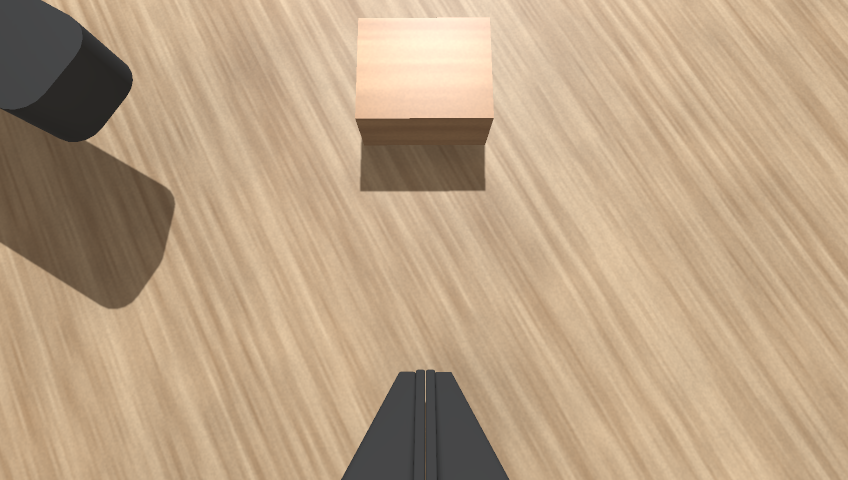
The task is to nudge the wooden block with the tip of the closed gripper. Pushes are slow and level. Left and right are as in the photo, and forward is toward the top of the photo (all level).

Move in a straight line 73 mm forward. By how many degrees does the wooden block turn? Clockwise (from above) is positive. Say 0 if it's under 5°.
0

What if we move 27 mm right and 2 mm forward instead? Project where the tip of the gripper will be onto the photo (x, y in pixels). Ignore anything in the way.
(537, 379)

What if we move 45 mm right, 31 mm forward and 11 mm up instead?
(622, 249)

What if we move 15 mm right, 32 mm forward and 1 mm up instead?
(484, 253)
